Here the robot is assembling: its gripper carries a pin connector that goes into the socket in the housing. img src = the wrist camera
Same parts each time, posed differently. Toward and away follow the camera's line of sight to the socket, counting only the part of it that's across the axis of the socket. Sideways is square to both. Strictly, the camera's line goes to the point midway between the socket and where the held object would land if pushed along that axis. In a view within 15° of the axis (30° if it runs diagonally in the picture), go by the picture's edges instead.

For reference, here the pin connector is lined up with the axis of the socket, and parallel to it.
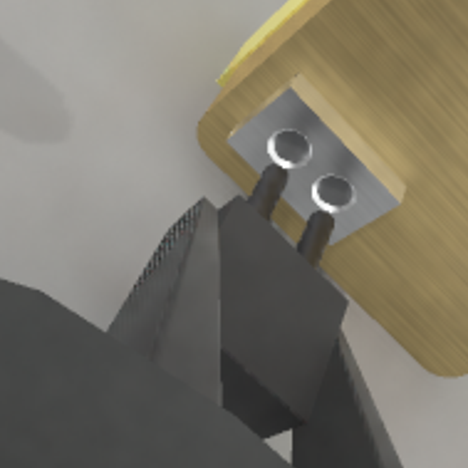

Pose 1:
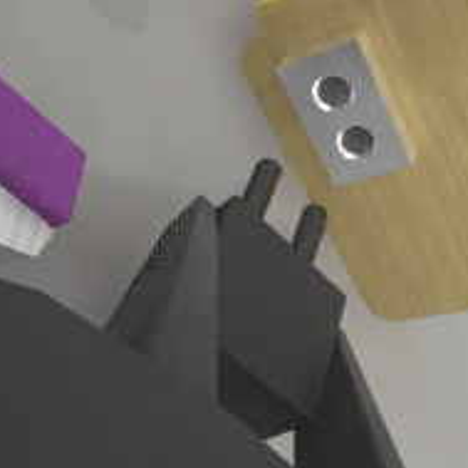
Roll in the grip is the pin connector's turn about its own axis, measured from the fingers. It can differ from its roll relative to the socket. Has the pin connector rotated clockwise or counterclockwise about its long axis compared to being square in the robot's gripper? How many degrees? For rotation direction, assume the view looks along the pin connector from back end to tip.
0°
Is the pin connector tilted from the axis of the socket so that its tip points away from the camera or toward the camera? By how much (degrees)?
Toward, 1°
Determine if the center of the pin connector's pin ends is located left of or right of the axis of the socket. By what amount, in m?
Left, 0.0035 m
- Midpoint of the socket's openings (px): (345, 118)
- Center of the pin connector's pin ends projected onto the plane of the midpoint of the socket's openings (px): (330, 107)
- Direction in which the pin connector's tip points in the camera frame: [0.32, -0.69, 0.65]
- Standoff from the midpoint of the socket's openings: 0.0301 m

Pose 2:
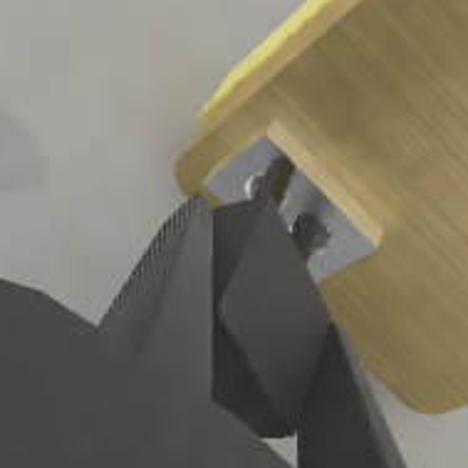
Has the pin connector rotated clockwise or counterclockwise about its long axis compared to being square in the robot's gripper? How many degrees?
Clockwise, 21°
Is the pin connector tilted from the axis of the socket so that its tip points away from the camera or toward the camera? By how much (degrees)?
Away, 1°
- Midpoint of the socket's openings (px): (288, 215)
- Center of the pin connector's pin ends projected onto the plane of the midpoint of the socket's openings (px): (297, 192)
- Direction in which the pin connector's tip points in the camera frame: [0.34, -0.65, 0.68]
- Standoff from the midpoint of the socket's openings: 0.0014 m

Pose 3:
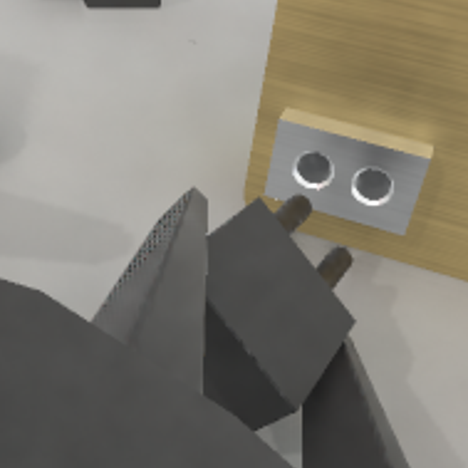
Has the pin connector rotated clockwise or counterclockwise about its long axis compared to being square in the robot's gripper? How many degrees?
0°
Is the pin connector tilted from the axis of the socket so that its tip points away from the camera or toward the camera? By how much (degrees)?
Away, 4°
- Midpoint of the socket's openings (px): (342, 178)
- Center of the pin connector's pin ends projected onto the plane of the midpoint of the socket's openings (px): (340, 186)
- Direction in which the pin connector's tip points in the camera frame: [0.47, -0.44, 0.76]
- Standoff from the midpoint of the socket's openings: 0.0181 m

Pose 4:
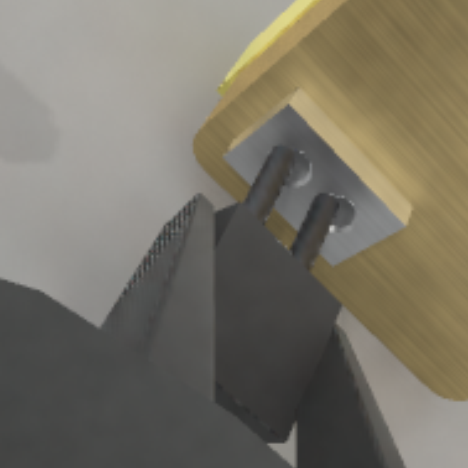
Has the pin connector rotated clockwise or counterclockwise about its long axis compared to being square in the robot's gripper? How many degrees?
Clockwise, 8°
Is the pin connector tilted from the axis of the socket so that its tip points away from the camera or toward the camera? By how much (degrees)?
Toward, 11°
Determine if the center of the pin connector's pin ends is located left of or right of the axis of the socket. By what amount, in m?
Left, 0.0020 m
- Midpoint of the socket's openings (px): (312, 191)
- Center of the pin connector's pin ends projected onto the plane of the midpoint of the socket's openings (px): (307, 175)
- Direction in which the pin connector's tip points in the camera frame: [0.41, -0.77, 0.49]
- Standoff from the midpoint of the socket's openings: 0.0013 m

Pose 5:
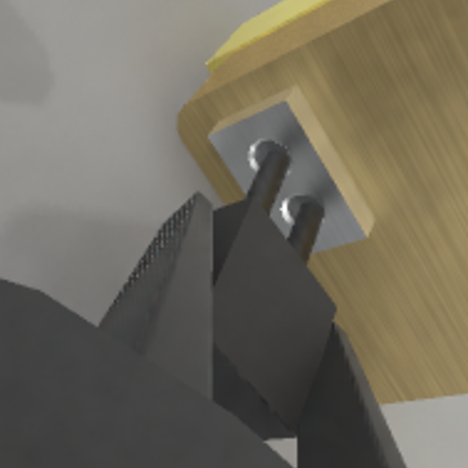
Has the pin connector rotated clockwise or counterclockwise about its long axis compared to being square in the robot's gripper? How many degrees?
Clockwise, 14°
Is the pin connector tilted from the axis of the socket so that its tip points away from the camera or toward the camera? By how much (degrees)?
Toward, 4°
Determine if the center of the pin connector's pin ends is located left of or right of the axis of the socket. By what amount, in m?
Right, 0.0012 m
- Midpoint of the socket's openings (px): (287, 186)
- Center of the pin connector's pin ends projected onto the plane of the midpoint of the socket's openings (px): (299, 178)
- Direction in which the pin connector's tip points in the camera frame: [0.34, -0.72, 0.60]
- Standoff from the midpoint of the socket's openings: 0.0028 m

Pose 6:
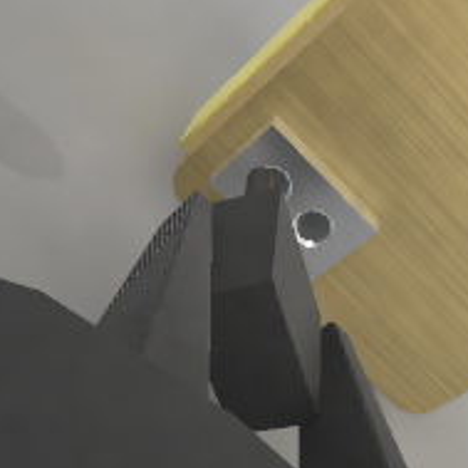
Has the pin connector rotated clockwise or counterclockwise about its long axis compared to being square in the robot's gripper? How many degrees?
Clockwise, 28°
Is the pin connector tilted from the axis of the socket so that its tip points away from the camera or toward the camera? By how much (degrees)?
Toward, 1°
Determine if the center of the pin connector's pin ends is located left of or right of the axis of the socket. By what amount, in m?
Left, 0.0041 m
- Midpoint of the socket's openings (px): (292, 207)
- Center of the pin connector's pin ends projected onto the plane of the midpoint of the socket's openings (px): (275, 185)
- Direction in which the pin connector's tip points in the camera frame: [0.14, -0.56, 0.82]
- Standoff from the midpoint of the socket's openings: 0.0098 m

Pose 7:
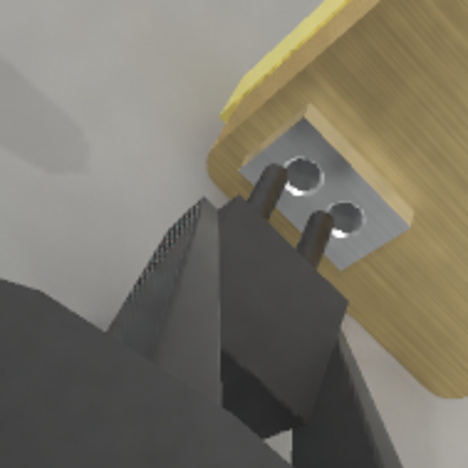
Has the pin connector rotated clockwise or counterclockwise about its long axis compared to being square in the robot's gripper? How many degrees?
0°
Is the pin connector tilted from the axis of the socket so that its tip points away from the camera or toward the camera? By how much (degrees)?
Toward, 4°
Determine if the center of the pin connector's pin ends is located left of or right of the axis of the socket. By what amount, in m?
Left, 0.0042 m
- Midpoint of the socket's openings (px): (323, 198)
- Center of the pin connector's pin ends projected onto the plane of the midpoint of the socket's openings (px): (309, 171)
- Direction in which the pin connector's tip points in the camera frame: [0.36, -0.65, 0.67]
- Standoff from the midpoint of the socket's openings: 0.0098 m
